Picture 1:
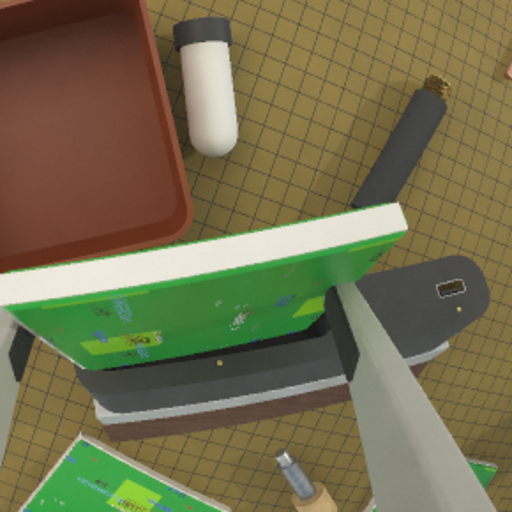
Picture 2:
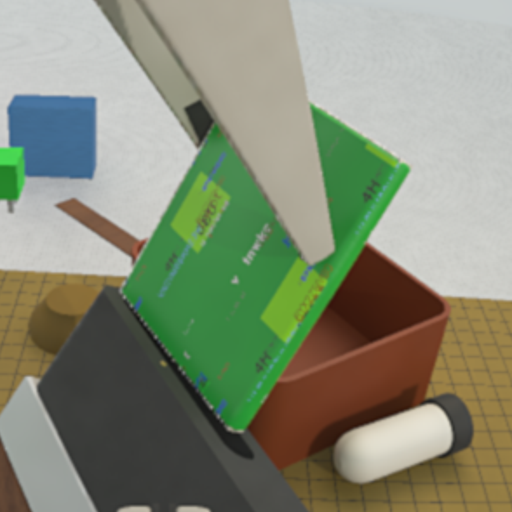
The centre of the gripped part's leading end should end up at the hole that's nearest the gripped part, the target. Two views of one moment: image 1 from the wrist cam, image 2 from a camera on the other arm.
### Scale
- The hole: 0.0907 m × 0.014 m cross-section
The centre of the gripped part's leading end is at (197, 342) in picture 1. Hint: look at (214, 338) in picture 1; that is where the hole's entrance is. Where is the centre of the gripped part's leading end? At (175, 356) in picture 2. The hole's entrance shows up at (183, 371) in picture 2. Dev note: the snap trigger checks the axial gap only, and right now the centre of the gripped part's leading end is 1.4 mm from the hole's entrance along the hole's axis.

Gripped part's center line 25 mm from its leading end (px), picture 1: (199, 329)
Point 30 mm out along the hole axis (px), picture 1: (220, 312)
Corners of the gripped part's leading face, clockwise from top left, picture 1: (84, 352), (302, 311), (307, 326), (86, 369)
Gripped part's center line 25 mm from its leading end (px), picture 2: (211, 297)
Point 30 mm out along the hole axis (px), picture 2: (234, 303)
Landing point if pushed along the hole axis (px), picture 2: (173, 359)
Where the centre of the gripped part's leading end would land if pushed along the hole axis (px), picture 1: (197, 343)

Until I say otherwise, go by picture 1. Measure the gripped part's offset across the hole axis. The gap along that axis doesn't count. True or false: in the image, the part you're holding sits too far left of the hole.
True

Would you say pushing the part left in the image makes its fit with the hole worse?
Yes

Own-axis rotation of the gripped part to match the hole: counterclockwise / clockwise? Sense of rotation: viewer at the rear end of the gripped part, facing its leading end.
Clockwise

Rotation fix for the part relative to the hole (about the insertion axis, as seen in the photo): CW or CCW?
CW

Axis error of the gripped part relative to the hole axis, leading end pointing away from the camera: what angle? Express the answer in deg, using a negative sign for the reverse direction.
6

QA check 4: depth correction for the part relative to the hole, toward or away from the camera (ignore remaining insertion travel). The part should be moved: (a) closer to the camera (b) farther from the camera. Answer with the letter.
b

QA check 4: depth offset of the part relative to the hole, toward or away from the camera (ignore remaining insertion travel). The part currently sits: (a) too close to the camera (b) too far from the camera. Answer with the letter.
a

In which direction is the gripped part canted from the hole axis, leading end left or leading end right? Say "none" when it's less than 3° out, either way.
none

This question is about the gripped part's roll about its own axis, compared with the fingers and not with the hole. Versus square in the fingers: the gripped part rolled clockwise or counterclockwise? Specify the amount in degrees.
11° counterclockwise
